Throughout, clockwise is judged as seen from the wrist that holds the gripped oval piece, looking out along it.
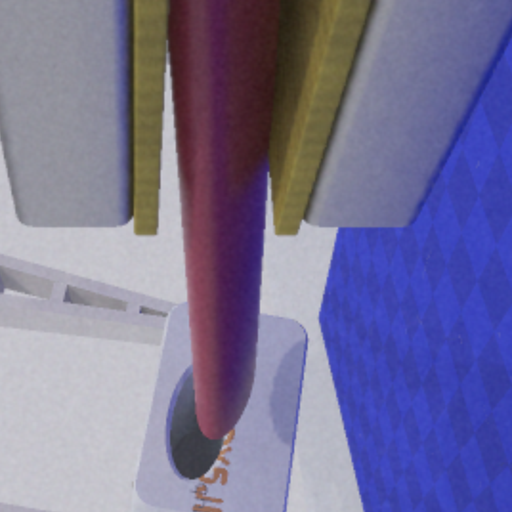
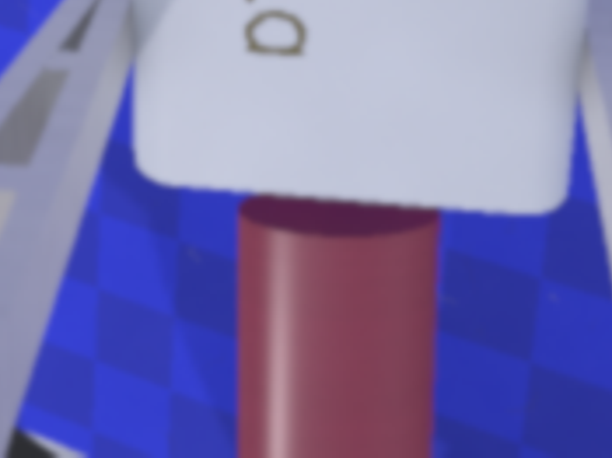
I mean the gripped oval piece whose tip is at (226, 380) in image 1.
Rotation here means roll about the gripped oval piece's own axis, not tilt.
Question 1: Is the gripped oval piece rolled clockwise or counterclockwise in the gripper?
clockwise
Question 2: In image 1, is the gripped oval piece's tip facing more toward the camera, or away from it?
away
